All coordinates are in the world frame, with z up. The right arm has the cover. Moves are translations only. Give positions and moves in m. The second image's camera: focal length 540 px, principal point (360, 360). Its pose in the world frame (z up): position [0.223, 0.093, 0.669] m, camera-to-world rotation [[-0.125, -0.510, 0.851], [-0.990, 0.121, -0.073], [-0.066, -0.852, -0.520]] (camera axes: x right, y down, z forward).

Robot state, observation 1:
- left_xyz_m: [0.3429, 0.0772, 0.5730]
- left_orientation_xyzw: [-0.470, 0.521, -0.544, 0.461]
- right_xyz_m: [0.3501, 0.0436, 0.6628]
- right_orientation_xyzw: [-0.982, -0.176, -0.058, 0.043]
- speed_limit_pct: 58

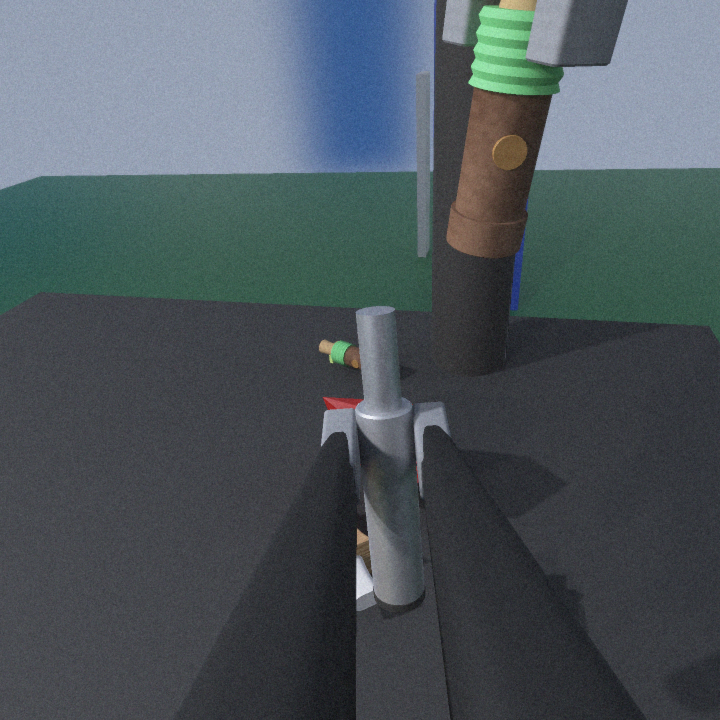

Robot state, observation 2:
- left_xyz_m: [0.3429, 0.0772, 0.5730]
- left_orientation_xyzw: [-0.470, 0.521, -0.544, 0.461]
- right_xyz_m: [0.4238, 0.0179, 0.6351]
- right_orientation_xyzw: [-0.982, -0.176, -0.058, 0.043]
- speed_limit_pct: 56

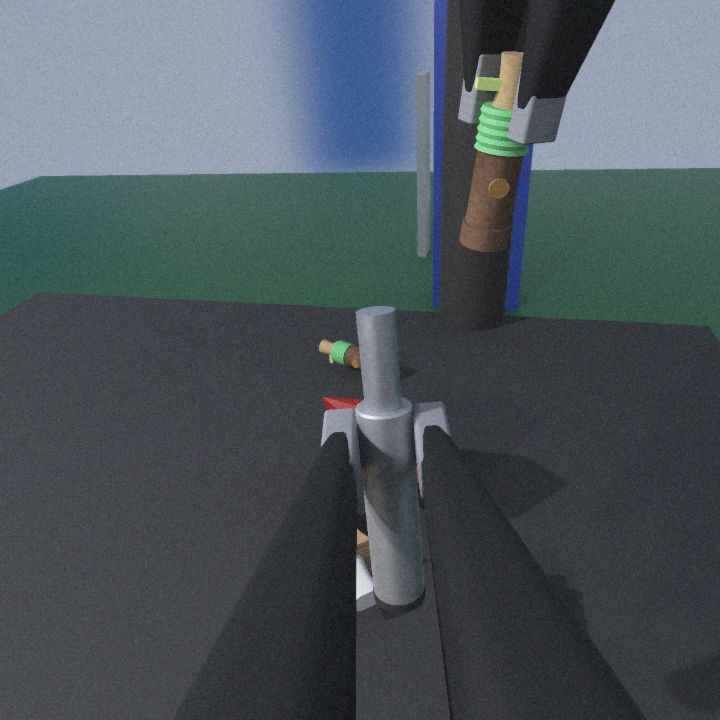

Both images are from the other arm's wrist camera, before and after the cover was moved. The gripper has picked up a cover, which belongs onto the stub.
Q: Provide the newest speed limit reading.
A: 56%
